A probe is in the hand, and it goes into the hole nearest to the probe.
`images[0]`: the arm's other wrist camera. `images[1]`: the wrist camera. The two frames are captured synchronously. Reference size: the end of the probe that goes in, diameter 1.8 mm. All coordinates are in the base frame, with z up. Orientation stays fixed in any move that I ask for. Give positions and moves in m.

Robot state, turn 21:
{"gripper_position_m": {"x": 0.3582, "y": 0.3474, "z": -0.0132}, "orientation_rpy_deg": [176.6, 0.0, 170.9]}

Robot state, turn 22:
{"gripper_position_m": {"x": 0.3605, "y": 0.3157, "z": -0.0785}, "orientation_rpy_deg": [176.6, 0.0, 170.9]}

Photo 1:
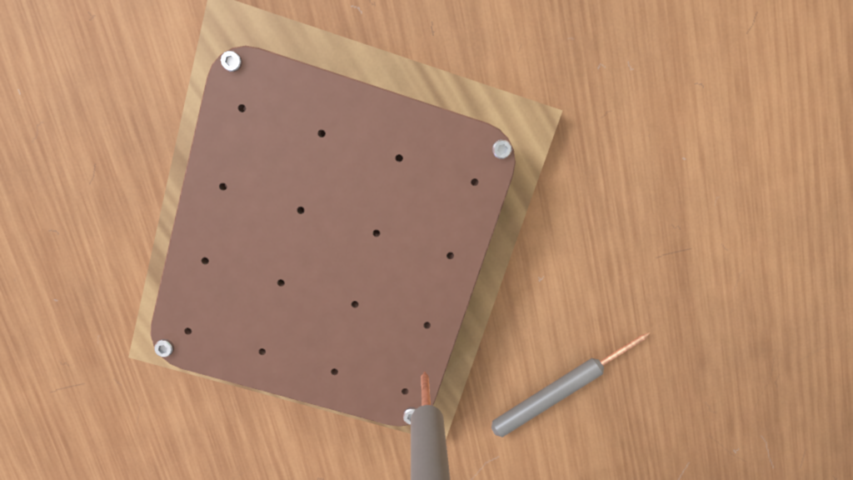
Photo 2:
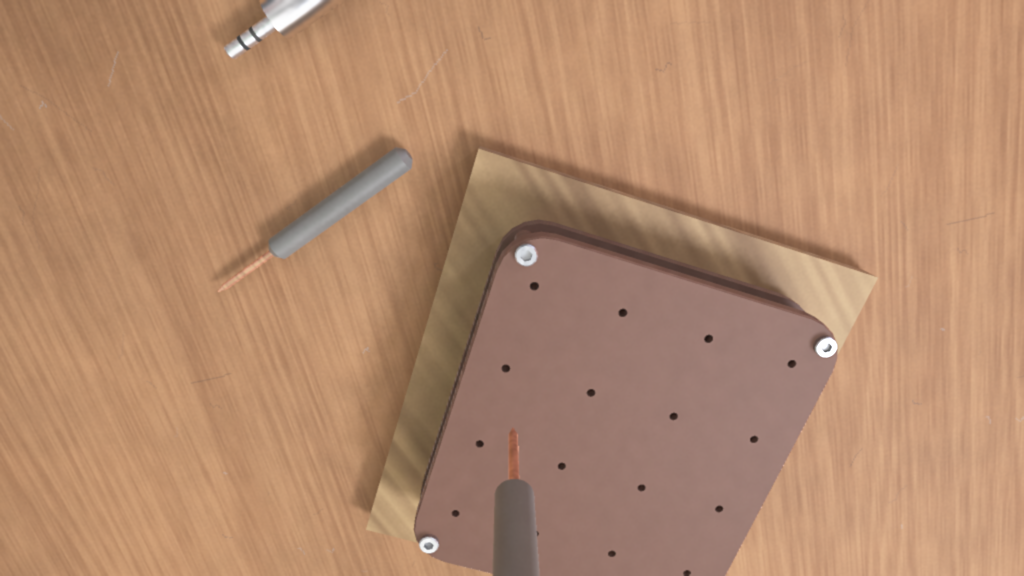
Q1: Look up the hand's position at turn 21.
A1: {"x": 0.3582, "y": 0.3474, "z": -0.0132}
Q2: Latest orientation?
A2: [176.6, 0.0, 170.9]
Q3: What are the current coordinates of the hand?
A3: {"x": 0.3605, "y": 0.3157, "z": -0.0785}
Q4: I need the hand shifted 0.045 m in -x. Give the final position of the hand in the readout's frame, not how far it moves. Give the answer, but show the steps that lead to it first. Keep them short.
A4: Now at {"x": 0.3605, "y": 0.3157, "z": -0.0785}
Move by {"x": -0.0450, "y": 0.0000, "z": 0.0000}
x: 0.3605 - 0.0450 = 0.3155
y: 0.3157 + 0.0000 = 0.3157
z: -0.0785 + 0.0000 = -0.0785
So: {"x": 0.3155, "y": 0.3157, "z": -0.0785}
